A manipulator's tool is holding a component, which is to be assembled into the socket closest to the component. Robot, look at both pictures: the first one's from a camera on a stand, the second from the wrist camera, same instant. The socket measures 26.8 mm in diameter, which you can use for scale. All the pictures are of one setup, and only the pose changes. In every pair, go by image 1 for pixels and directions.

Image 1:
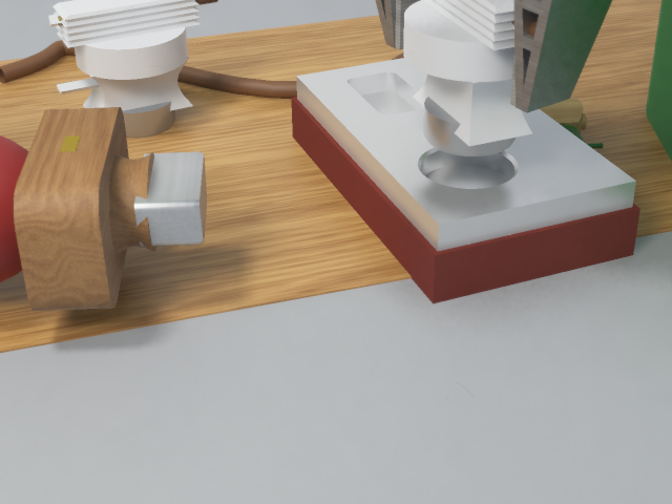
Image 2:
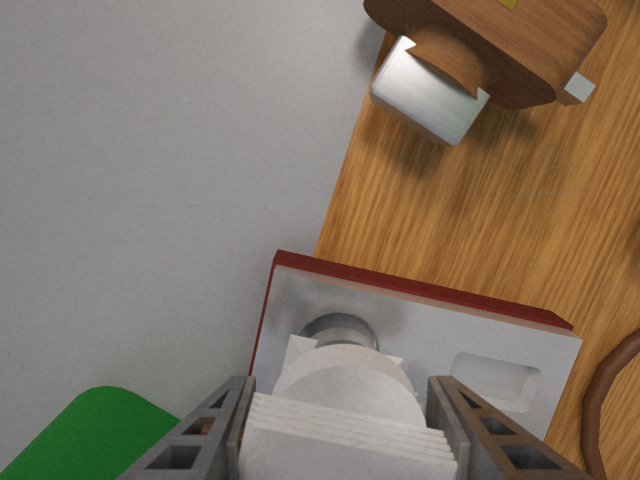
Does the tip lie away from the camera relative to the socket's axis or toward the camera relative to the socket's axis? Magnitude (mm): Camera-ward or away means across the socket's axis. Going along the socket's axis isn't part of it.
0 mm
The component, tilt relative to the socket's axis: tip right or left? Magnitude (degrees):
0.0°
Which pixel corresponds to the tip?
(469, 136)

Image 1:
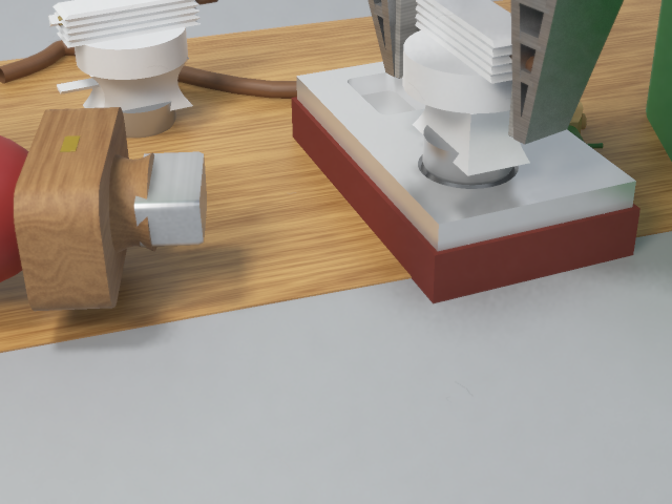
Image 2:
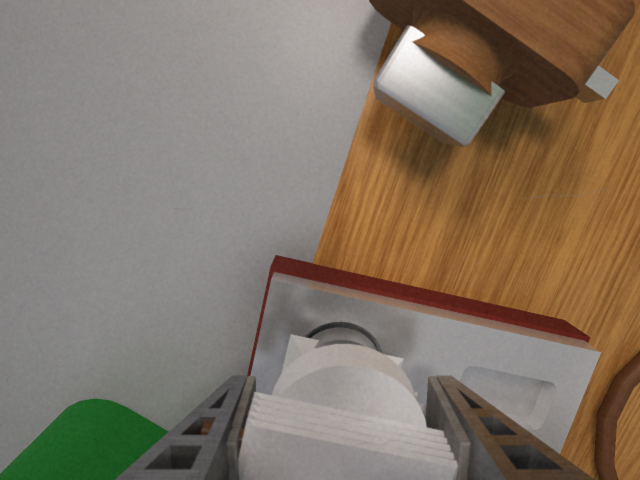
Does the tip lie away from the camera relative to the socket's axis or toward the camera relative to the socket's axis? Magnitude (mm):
0 mm
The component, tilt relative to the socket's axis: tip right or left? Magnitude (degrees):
0.0°
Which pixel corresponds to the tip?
(468, 164)

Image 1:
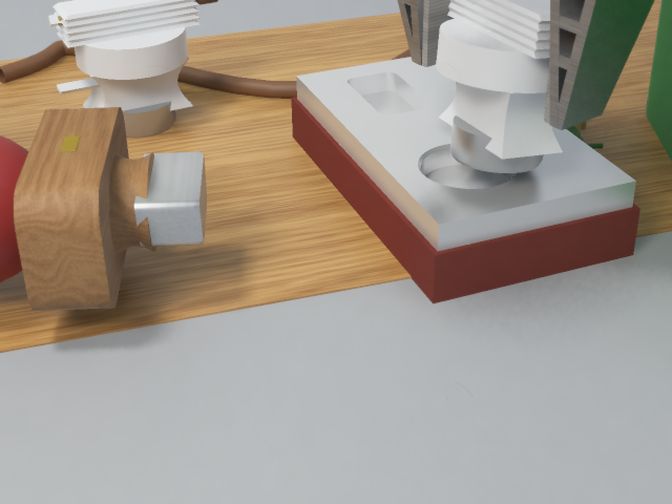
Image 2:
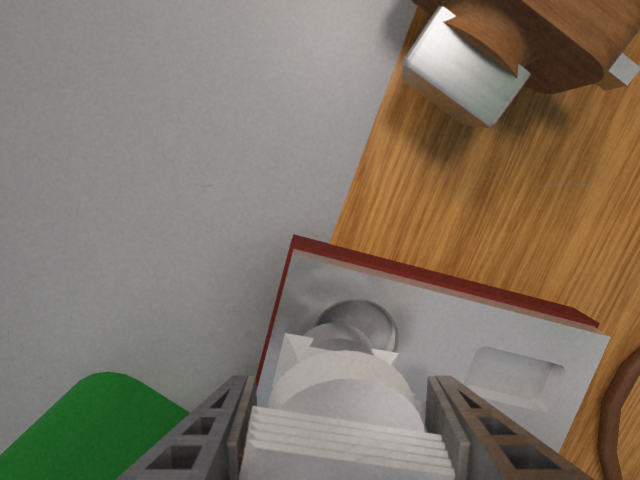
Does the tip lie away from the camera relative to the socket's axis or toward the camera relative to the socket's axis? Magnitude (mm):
3 mm toward
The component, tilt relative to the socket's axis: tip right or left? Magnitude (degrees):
3.0° left
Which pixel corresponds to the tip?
(495, 157)
